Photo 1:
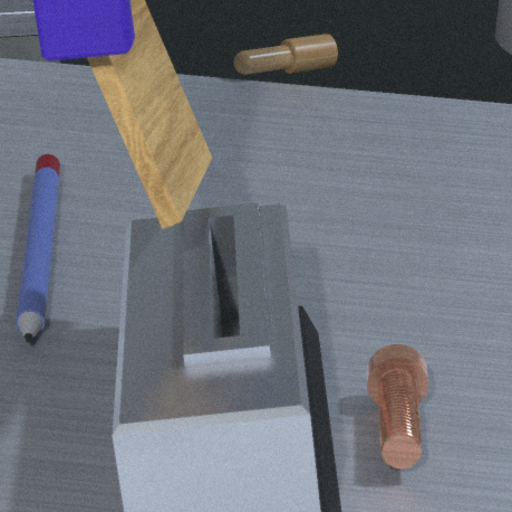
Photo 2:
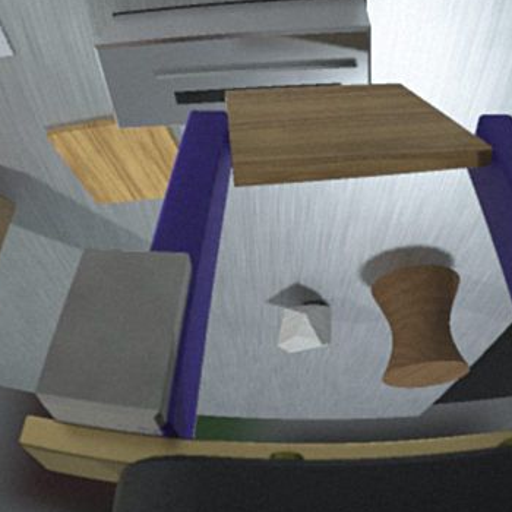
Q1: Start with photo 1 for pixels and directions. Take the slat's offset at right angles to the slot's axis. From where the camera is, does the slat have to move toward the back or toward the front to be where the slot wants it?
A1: front
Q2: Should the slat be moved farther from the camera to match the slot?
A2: No
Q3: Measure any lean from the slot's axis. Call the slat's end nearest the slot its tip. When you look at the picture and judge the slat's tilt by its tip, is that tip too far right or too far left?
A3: The tip is too far right.
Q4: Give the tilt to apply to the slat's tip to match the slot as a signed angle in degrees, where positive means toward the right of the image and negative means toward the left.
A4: -16°
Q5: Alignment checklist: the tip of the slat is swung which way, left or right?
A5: right
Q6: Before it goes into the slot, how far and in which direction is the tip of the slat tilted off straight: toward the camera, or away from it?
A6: 12° toward the camera
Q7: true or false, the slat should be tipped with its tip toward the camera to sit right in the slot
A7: false
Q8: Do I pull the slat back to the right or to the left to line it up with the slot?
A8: right
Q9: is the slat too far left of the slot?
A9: yes
